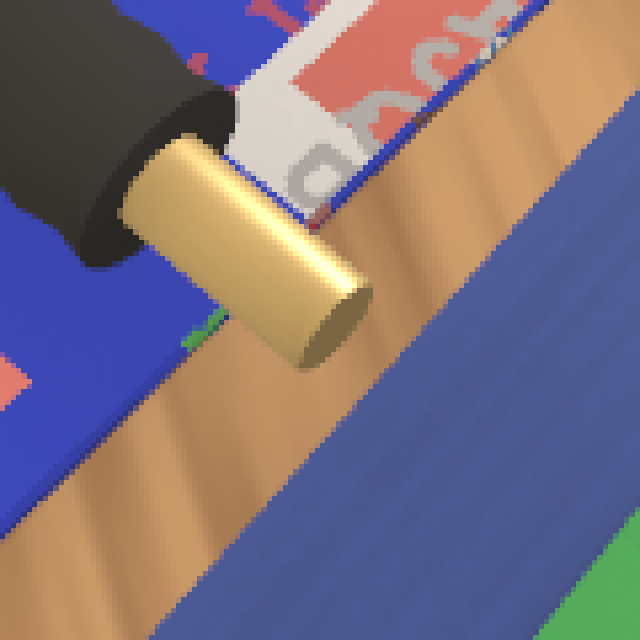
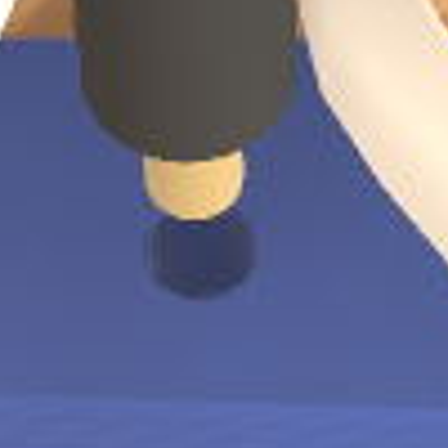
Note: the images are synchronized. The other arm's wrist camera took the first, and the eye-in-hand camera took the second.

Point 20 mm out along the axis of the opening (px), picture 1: (202, 219)
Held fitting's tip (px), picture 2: (194, 177)

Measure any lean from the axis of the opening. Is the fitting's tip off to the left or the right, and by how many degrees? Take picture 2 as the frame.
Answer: The left, 4°
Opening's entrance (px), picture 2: (201, 245)
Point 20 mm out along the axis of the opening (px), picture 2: (177, 117)
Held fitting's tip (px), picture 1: (336, 327)

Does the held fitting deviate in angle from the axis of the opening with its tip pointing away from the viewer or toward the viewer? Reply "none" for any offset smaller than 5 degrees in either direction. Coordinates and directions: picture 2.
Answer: none

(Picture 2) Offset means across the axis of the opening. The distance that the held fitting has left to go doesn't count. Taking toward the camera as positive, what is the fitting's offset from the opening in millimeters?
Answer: -1 mm

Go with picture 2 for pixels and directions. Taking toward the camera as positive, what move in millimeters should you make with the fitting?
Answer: 1 mm
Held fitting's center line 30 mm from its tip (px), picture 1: (22, 64)
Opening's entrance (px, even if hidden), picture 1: (436, 389)
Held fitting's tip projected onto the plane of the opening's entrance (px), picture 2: (203, 227)
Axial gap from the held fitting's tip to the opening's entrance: 8 mm
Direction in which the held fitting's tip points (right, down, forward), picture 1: [0.75, 0.58, -0.32]
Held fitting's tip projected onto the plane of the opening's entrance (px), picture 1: (435, 399)
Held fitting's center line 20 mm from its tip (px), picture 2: (186, 39)
